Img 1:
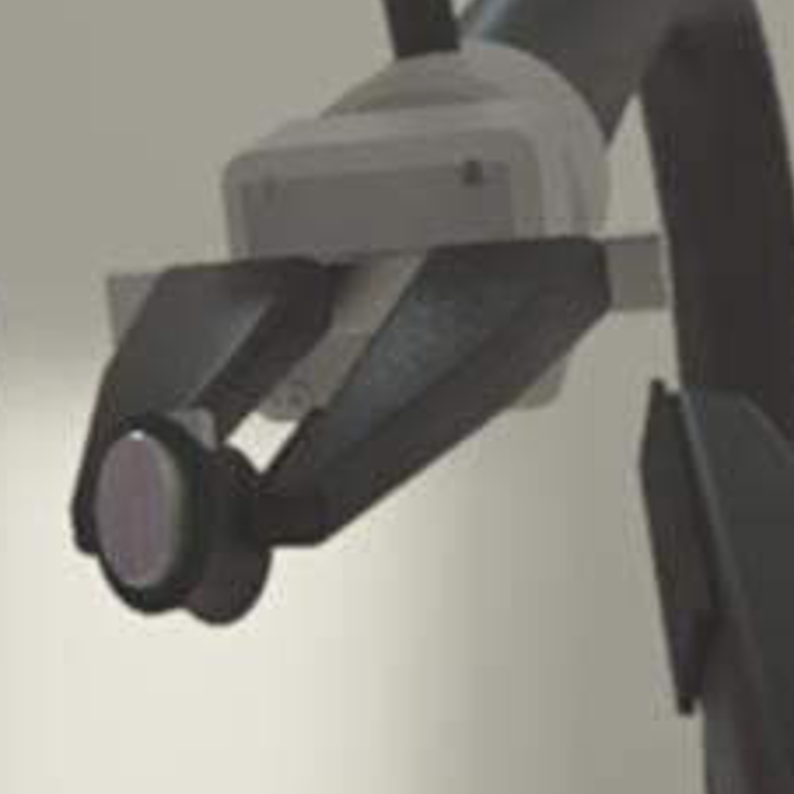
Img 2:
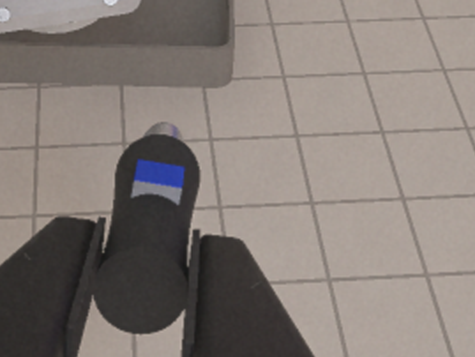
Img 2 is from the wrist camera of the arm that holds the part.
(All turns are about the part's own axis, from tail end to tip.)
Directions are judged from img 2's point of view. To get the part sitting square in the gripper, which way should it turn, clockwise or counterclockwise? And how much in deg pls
counterclockwise, 3°
